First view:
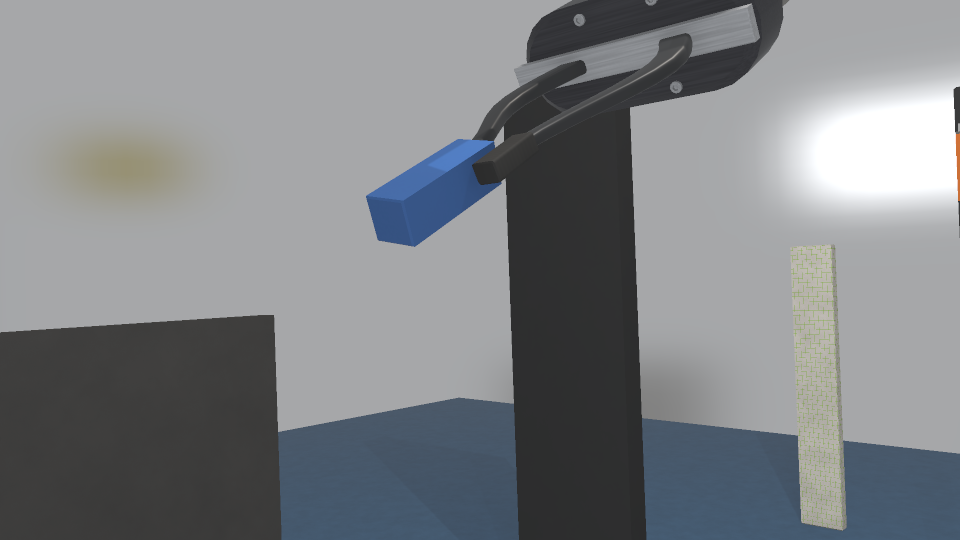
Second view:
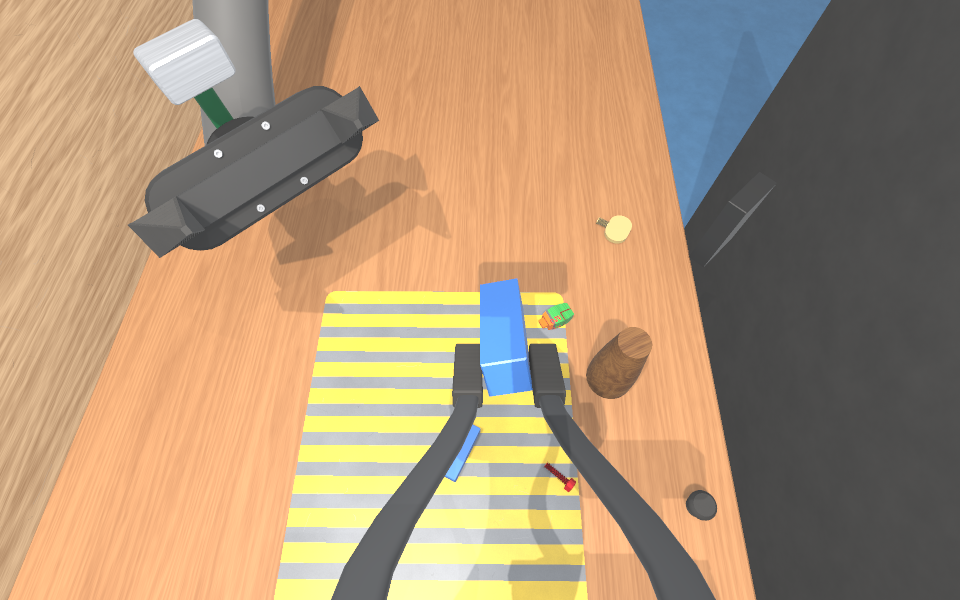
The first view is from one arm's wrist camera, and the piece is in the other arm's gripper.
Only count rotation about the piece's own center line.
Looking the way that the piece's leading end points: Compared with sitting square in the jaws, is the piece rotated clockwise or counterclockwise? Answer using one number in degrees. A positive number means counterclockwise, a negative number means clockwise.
12
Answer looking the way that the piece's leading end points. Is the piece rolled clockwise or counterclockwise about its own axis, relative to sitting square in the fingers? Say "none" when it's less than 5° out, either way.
counterclockwise
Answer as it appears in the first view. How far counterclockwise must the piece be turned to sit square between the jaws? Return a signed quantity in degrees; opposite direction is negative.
12
